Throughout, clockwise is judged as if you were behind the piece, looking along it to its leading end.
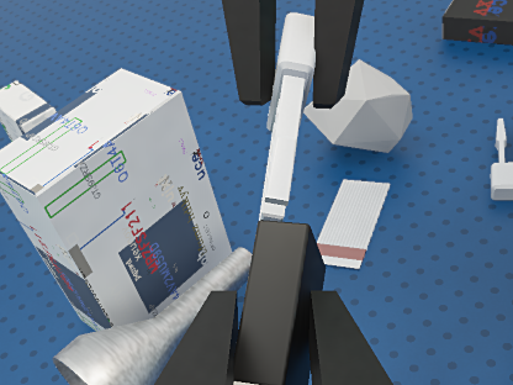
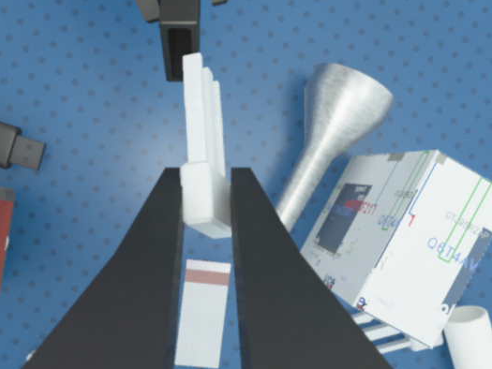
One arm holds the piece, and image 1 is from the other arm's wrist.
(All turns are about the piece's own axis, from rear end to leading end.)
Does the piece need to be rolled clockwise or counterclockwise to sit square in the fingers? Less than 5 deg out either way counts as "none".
Clockwise

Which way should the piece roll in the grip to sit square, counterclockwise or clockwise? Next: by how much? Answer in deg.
Clockwise, 17 deg
